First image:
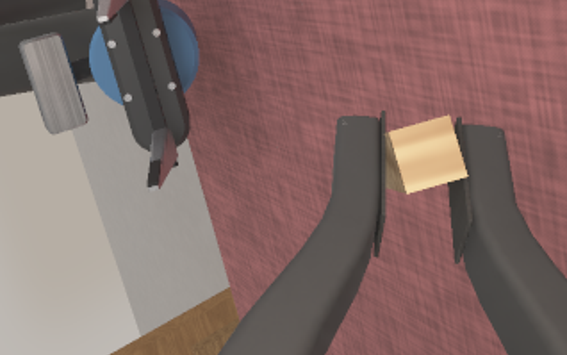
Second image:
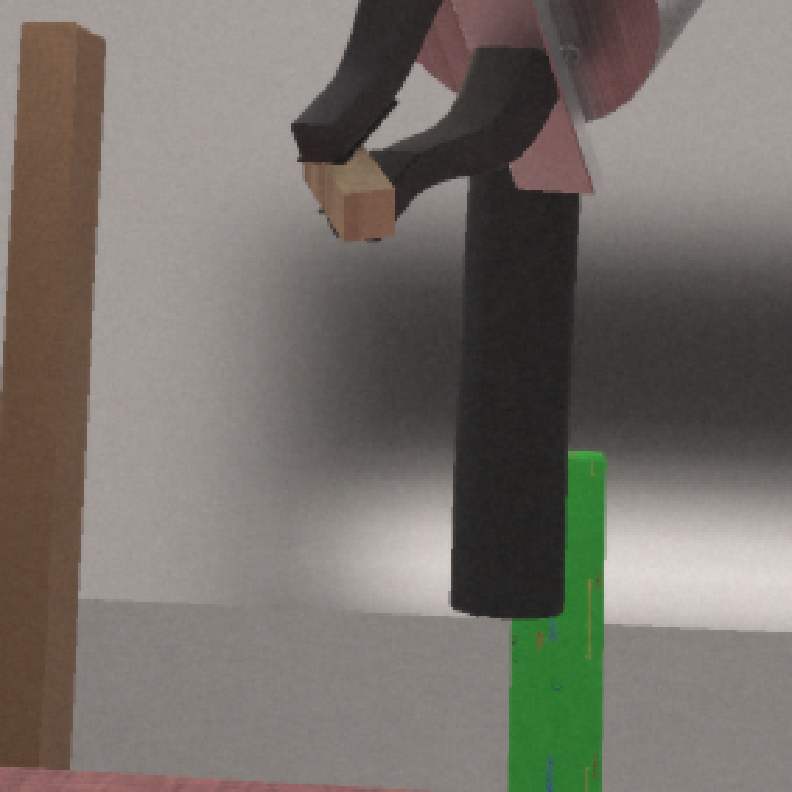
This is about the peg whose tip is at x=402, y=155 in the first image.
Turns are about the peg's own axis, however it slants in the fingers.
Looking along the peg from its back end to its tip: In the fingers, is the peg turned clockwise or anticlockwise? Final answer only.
anticlockwise

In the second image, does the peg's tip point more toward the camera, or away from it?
toward

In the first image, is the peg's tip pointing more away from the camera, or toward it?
away
